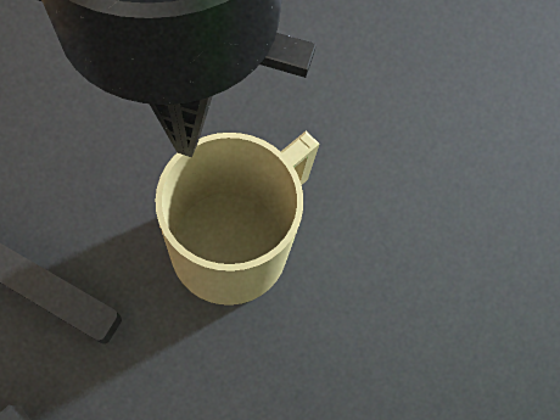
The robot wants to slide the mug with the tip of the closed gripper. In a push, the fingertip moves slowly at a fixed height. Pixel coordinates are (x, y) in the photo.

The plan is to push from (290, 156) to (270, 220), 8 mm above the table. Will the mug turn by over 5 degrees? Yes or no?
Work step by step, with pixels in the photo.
In the photo, it goes mostly down.
The center of mass is at (236, 221). Projected to the push's height, it's at (235, 236).
The push's line passes right of the center of mass.
Pushing down, right of the center of mass, turns it clockwise.
Answer: Yes
